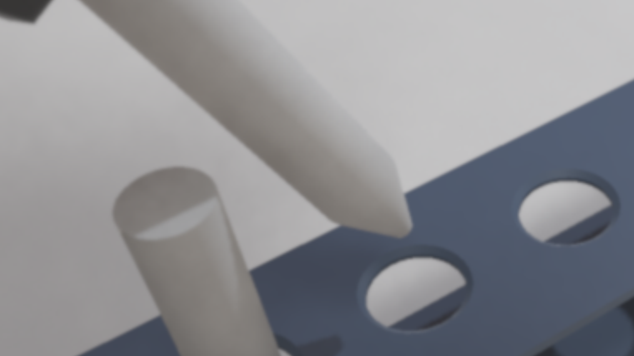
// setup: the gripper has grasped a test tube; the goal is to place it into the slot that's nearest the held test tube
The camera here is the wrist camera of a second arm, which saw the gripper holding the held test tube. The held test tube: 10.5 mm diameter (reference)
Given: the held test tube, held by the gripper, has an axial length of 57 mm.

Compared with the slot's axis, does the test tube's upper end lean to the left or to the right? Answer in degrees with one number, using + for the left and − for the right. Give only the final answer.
25.3

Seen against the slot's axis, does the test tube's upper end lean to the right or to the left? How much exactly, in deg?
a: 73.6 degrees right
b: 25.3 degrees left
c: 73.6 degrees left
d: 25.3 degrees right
b

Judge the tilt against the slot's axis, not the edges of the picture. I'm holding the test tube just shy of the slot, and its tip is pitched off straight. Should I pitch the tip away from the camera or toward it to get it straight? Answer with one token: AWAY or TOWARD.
TOWARD

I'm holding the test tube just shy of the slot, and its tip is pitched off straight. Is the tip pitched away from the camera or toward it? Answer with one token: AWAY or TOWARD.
AWAY
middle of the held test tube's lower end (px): (402, 228)
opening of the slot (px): (415, 287)
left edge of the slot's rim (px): (364, 297)
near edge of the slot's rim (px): (423, 325)
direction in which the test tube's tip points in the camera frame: [0.43, 0.49, 0.75]
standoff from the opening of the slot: 11.3 mm
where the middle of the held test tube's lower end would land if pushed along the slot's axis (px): (414, 287)
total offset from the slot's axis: 0.0 mm
